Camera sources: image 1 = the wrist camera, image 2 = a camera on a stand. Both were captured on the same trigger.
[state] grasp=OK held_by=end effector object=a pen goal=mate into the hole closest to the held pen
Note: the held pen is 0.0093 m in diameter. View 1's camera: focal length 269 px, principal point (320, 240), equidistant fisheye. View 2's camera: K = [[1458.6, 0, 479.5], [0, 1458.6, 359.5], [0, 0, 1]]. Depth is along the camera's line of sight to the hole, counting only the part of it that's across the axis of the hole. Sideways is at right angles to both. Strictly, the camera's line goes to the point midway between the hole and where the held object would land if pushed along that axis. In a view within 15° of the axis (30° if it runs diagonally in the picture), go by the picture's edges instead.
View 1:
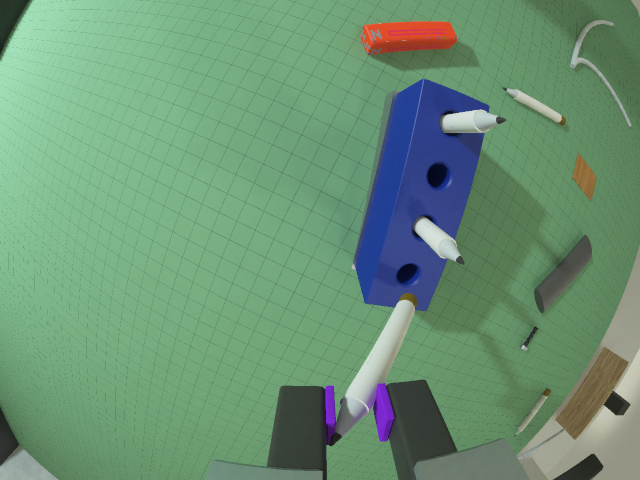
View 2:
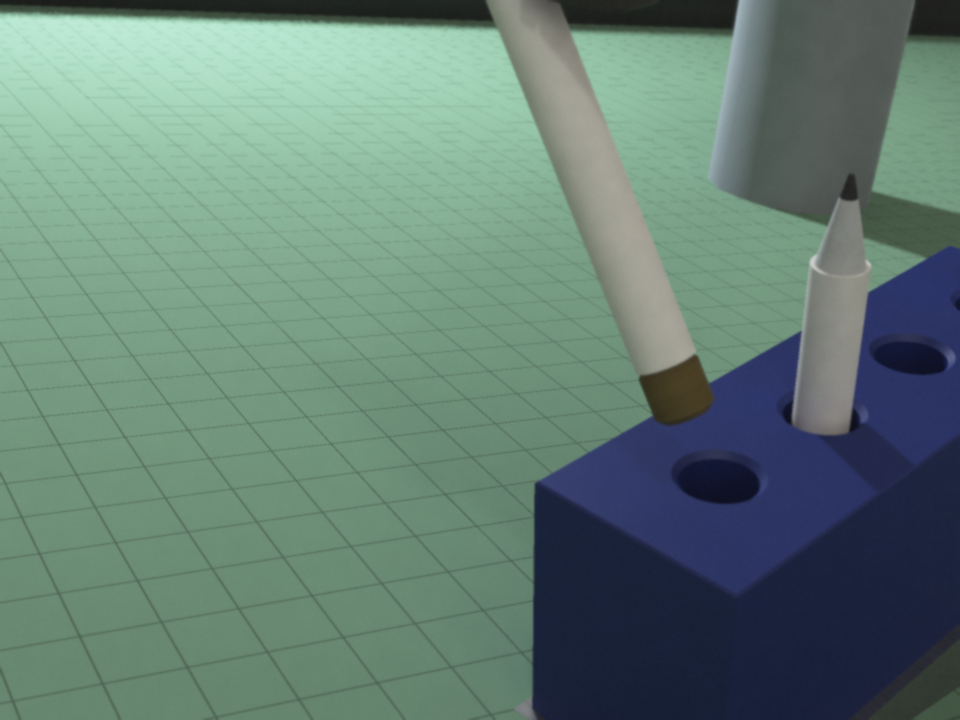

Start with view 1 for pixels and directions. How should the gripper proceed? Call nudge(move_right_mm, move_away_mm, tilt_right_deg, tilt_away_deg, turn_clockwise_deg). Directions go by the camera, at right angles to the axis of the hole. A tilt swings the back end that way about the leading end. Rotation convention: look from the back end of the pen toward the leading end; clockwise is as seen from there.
nudge(6.2, -4.1, 22, 19, 0)
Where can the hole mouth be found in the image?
(408, 275)
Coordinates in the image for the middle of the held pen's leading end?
(409, 300)
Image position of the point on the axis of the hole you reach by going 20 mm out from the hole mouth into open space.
(420, 295)
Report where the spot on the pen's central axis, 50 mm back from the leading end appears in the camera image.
(377, 365)
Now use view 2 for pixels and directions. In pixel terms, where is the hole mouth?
(719, 476)
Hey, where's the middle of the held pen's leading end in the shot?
(686, 415)
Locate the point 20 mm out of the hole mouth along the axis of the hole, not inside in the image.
(729, 362)
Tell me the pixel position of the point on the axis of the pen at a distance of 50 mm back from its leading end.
(559, 93)
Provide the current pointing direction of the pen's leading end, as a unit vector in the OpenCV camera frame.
[0.38, 0.91, 0.16]
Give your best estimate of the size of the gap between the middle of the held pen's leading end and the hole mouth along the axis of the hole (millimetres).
13.5 mm
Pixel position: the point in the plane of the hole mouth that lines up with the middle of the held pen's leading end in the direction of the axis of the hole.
(681, 491)
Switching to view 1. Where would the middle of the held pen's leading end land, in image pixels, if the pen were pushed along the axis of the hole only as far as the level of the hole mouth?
(402, 286)
